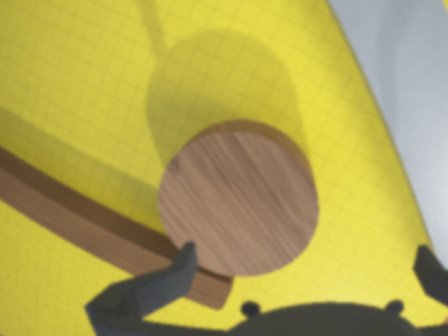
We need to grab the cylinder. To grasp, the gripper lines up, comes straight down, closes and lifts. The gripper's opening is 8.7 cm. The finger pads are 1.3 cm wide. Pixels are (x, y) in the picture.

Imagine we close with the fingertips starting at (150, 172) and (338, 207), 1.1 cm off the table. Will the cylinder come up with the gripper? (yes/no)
yes
